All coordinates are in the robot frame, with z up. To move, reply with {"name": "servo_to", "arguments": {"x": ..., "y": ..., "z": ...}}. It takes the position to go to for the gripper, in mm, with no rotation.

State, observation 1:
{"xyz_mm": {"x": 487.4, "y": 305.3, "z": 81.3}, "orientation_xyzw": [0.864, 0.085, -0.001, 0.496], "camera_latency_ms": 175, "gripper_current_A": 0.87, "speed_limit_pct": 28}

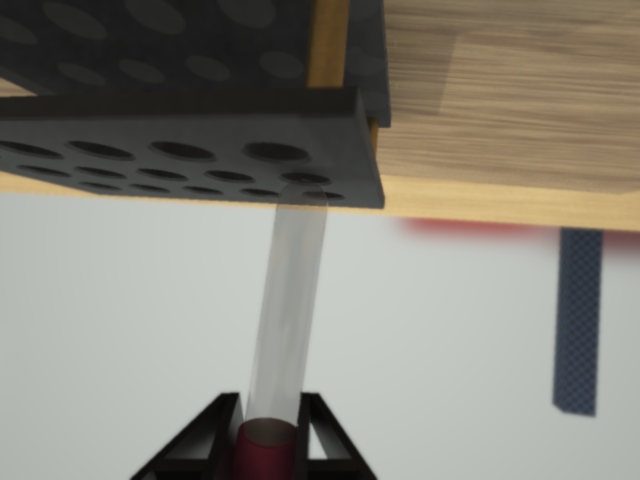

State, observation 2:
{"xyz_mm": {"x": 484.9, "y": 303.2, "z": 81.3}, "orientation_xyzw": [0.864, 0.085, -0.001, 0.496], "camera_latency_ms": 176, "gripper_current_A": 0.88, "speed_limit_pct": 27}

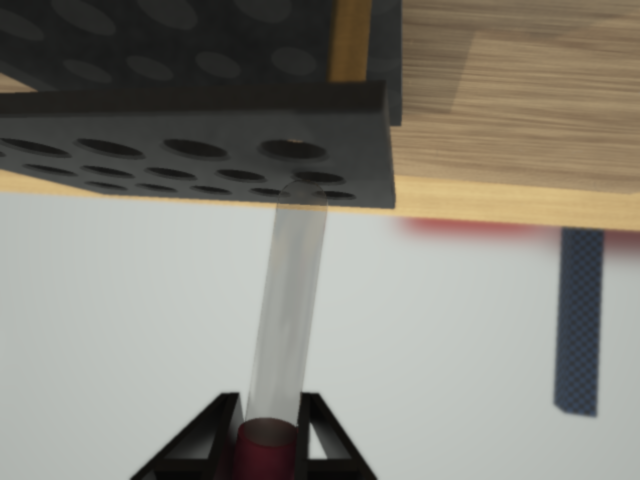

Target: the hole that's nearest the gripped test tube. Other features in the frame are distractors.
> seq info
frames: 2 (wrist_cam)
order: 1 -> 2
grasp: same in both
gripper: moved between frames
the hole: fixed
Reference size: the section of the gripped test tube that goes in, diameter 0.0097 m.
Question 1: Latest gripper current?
0.88 A
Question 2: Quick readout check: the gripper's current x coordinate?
484.9 mm
